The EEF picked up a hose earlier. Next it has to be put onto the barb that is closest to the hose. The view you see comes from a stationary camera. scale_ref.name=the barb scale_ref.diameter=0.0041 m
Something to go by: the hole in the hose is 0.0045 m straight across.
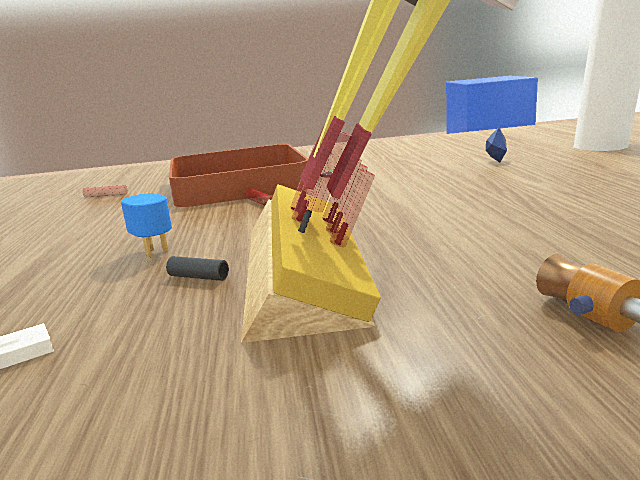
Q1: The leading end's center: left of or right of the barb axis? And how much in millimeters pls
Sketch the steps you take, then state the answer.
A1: Leading end at x=314, y=209, barb at x=309, y=210
Gap along the axis ≈ 3.1 mm
Pushed straight on, it lands at x=312, y=214
Its miss has a component of 4.0 px right
Scale that way ≈ 1.79 px/mm
Offset = 4.0 / 1.79 = 2.2 mm
=> Right, 2.2 mm

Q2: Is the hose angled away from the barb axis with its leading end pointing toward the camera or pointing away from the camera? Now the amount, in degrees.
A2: Away, 3°

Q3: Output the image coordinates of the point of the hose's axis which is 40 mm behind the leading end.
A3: x=340, y=141
